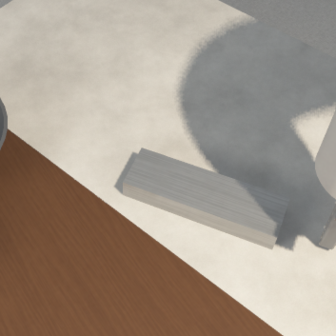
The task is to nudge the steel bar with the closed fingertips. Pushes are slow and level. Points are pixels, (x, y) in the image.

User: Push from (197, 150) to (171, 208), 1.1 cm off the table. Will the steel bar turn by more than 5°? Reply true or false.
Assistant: true
